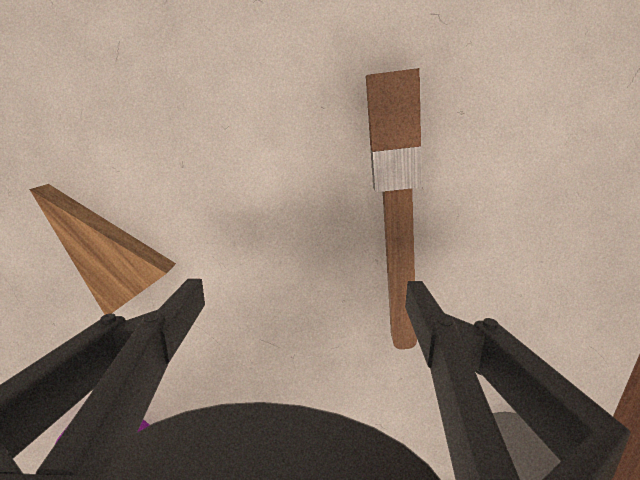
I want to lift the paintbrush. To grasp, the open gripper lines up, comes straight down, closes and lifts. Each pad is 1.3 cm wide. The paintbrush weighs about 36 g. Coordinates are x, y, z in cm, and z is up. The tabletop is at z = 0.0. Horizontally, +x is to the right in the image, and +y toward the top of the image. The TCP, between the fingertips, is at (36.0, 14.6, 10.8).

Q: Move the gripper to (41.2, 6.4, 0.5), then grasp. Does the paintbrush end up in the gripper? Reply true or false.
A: true

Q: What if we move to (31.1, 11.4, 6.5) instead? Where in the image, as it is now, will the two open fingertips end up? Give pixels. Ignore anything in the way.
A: (149, 305) and (301, 306)

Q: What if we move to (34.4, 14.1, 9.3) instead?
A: (180, 286) and (365, 288)
